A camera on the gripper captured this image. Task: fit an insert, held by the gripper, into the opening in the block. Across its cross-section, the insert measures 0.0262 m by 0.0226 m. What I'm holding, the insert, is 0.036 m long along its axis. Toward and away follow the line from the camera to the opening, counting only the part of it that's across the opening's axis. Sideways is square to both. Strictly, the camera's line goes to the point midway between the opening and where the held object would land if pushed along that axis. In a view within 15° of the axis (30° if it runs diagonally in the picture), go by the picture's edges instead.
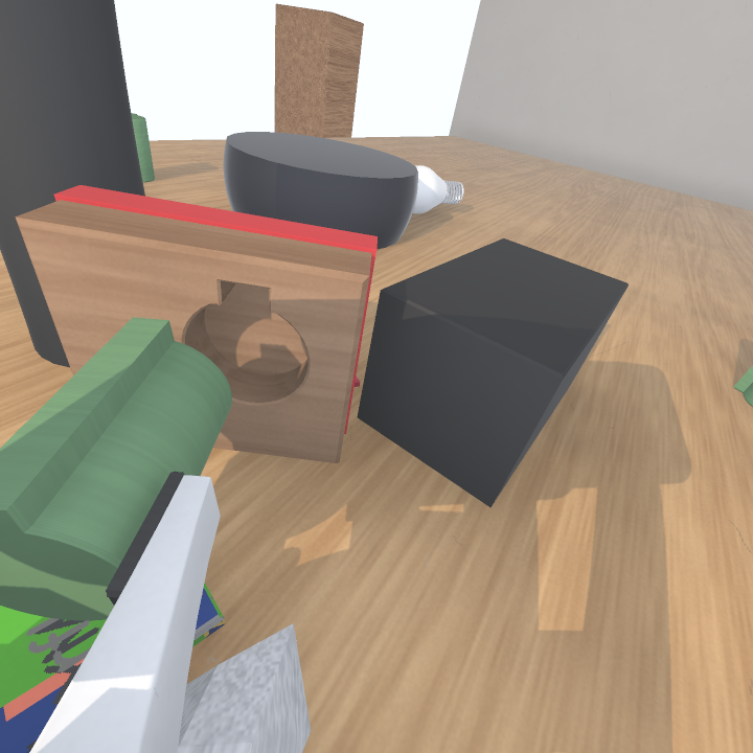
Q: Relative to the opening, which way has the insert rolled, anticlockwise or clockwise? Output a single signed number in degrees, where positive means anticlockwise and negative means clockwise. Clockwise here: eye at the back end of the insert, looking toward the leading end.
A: 4
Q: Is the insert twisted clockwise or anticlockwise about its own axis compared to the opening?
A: anticlockwise
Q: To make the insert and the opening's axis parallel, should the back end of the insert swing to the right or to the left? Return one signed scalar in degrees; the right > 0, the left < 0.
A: -1
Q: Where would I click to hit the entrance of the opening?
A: (246, 357)
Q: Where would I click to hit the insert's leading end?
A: (172, 386)
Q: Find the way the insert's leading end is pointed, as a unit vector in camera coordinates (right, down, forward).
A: [0.01, -0.61, 0.80]
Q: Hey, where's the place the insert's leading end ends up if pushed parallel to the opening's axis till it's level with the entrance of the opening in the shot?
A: (194, 354)
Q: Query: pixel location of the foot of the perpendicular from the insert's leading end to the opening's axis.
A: (230, 390)
